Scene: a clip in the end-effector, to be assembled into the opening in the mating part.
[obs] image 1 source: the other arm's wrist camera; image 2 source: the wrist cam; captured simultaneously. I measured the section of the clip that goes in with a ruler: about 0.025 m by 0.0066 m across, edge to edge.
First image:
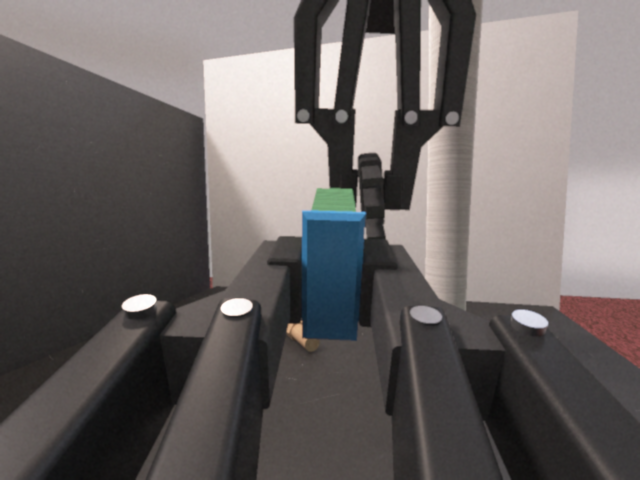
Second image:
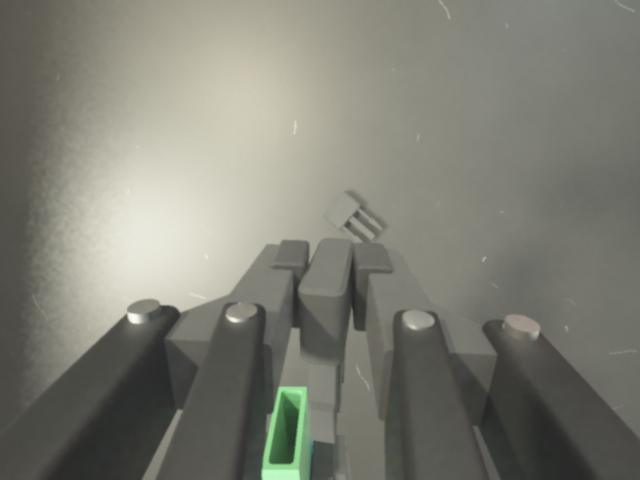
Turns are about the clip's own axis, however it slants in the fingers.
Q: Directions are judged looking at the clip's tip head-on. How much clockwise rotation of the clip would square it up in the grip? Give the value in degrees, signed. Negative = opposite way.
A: 7
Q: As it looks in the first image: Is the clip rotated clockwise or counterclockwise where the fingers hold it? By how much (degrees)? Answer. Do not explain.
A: 7° counterclockwise
